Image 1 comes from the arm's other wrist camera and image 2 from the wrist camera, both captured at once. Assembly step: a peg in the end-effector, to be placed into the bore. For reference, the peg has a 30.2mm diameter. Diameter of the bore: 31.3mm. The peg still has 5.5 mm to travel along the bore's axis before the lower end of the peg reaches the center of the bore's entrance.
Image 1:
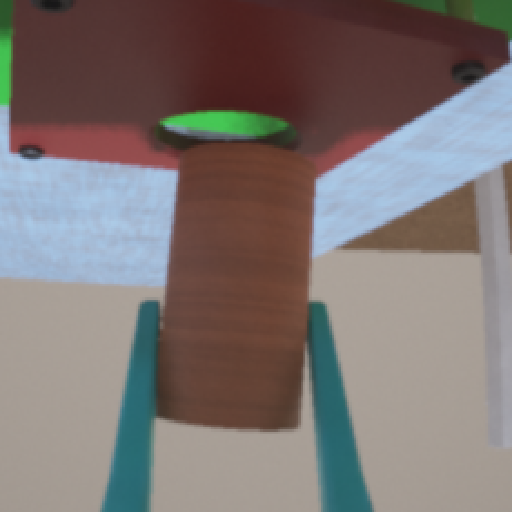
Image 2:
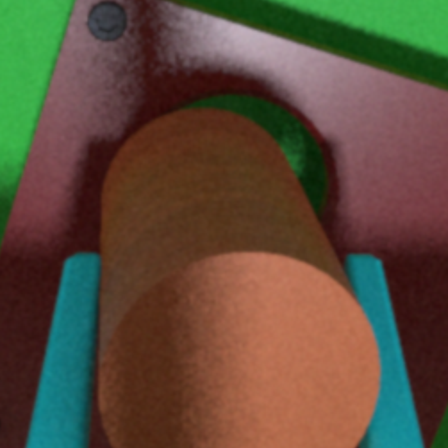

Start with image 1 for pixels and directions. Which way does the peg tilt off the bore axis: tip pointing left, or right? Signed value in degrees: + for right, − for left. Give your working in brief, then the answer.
Tip at [248, 165]
50 mm back along its center line: [228, 399]
If it were straight, that would be at [247, 400]
The difference has a component of 19.7 px left
At about 4.87 px/mm, that's 19.7 / 4.87 = 4.0 mm
Its rear end leans asin(4.0 / 50) = 5° that way, so its tip points right
Final answer: 5

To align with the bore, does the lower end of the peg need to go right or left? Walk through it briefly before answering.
Tip at [248, 165], bore at [224, 140]
Gap along the axis ≈ 5.5 mm
Pushed straight in, it lands at [248, 141]
Its miss has a component of 23.5 px right
Scale that way ≈ 4.53 px/mm
Offset = 23.5 / 4.53 = 5.2 mm
Final answer: left
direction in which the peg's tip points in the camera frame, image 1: [0.08, -0.96, 0.28]
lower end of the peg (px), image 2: [199, 202]
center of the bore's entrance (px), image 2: [232, 192]
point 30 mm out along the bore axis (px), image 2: [238, 271]
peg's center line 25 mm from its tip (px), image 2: [215, 269]
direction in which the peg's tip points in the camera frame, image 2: [-0.14, -0.21, 0.97]
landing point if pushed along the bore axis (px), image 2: [199, 189]

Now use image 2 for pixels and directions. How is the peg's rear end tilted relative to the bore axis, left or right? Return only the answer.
right

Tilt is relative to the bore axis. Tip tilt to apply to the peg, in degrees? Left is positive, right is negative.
-5°

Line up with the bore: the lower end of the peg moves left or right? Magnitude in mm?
5.2 mm right

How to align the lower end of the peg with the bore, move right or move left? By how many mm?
5.2 mm right
